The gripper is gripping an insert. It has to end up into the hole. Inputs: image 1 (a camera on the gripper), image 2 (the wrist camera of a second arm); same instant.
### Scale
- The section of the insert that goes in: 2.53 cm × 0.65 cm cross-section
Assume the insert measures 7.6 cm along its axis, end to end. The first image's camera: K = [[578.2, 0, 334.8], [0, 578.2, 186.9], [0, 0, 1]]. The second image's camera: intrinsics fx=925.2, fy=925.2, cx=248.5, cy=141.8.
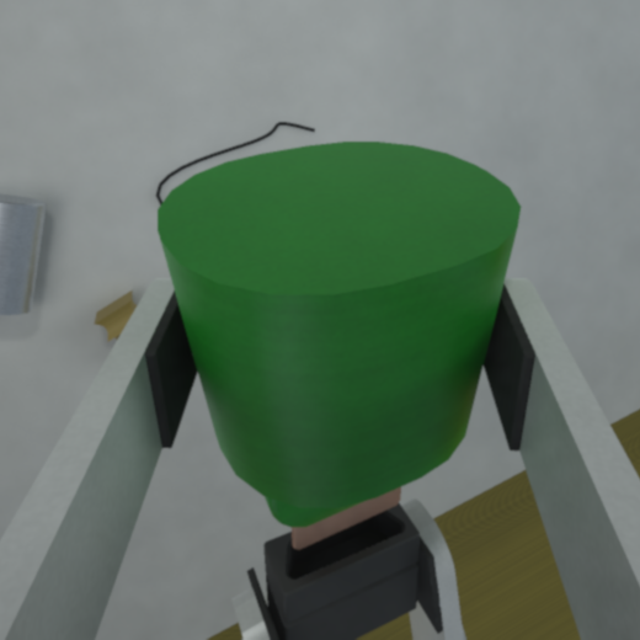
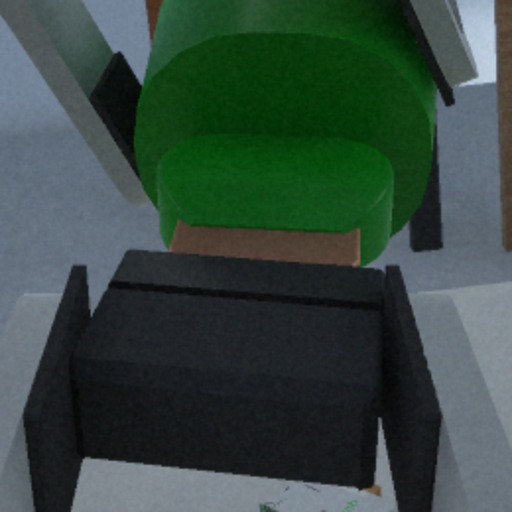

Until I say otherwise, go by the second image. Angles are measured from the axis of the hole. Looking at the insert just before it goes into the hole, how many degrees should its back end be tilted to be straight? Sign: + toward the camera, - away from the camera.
-5°

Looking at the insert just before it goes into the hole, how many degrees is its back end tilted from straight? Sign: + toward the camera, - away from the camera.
+5°

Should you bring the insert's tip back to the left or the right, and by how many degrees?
The left, 4°

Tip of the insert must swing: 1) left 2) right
1

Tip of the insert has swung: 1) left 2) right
2
